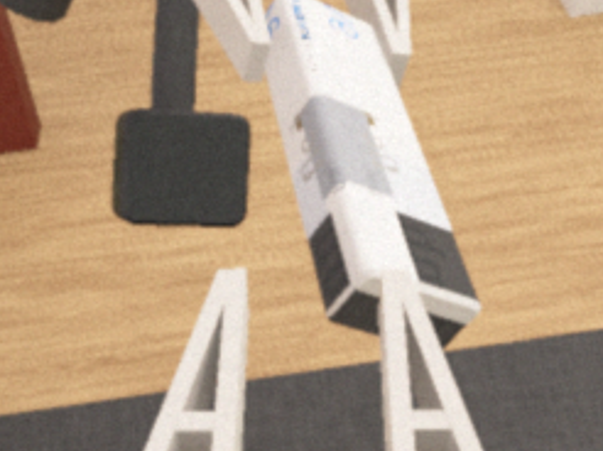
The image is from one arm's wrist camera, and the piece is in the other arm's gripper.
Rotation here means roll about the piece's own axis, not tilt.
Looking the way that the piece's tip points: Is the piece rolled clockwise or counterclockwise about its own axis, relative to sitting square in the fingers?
Counterclockwise
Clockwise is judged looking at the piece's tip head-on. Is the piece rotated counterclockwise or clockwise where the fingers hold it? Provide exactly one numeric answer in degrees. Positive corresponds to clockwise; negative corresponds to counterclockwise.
21
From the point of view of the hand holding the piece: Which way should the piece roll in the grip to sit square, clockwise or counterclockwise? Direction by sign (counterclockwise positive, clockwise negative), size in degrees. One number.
-21
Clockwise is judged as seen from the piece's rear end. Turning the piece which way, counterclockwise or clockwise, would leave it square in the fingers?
Clockwise
